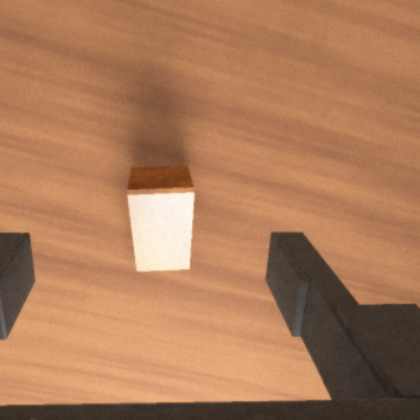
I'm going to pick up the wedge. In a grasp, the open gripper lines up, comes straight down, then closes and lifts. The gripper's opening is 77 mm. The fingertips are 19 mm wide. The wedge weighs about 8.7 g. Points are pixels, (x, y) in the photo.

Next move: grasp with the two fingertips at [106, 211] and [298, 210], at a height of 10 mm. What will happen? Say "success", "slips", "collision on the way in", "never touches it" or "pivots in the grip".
success
